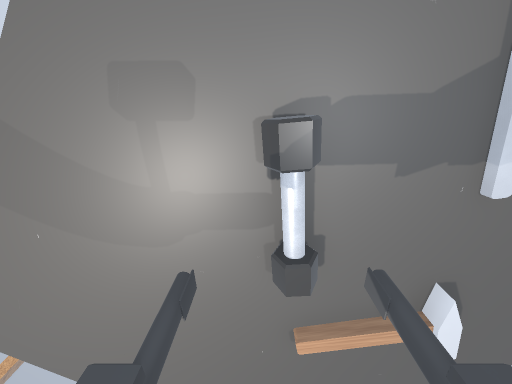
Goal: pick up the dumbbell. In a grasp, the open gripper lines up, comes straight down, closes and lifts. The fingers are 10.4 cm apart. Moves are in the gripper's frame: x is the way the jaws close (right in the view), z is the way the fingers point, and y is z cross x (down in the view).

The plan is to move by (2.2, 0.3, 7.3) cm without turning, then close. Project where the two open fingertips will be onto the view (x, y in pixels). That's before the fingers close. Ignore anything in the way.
(241, 222) and (351, 220)

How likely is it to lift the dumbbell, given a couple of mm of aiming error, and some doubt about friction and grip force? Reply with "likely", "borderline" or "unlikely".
unlikely

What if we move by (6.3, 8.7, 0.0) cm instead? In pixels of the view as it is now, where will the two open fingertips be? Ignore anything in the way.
(292, 365) and (431, 366)

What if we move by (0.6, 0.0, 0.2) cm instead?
(206, 275) and (374, 274)

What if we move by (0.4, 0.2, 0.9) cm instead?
(205, 270) and (364, 268)

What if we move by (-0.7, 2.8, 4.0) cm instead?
(205, 268) and (328, 266)

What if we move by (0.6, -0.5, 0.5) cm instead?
(206, 265) and (373, 263)

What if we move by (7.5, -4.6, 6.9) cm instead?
(300, 172) and (427, 169)
